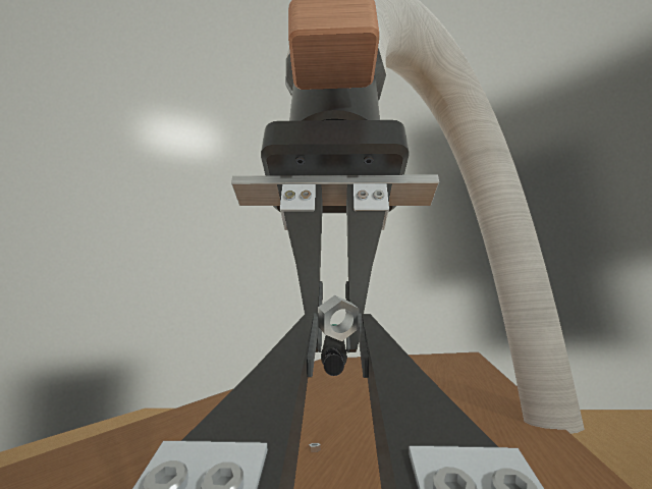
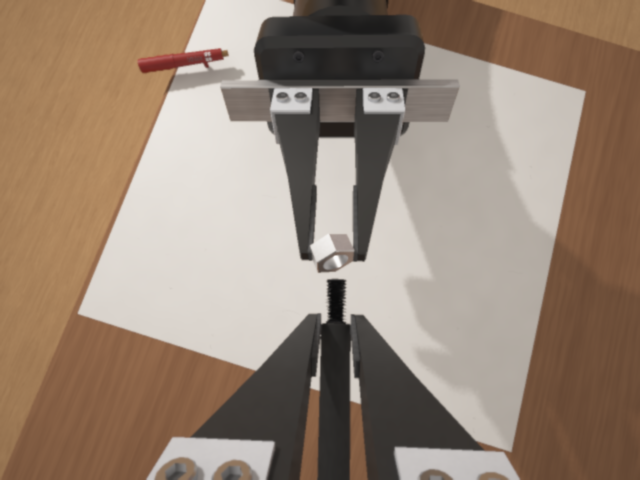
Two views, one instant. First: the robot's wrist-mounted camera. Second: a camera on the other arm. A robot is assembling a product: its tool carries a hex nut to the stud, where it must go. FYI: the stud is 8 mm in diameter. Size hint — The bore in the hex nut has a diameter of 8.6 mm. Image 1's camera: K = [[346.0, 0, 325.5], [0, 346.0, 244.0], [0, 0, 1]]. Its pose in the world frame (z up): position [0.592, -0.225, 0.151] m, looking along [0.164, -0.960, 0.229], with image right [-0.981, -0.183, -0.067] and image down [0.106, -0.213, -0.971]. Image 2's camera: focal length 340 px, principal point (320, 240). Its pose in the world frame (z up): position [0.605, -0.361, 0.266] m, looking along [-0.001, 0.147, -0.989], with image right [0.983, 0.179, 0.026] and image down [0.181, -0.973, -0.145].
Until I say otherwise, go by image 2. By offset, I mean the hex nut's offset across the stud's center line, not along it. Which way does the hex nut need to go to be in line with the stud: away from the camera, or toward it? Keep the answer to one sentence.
It needs to go away from the camera.
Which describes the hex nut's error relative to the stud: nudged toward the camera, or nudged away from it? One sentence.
It's nudged toward the camera.
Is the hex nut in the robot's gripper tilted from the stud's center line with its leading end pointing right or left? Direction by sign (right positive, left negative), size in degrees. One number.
21
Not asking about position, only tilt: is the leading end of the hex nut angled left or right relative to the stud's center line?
Right
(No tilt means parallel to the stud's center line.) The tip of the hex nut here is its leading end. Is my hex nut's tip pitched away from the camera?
No.
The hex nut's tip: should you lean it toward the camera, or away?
away
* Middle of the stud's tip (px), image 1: (333, 365)
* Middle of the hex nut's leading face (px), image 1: (334, 314)
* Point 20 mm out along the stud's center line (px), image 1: (333, 378)
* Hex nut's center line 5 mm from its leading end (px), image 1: (339, 319)
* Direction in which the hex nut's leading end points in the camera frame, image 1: [-0.34, -0.16, 0.93]
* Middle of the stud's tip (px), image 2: (336, 279)
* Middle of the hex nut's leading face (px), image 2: (335, 262)
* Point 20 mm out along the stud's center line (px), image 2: (337, 228)
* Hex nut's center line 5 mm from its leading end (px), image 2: (330, 249)
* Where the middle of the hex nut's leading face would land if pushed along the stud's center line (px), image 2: (335, 272)
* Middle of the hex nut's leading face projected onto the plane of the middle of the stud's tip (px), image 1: (334, 313)
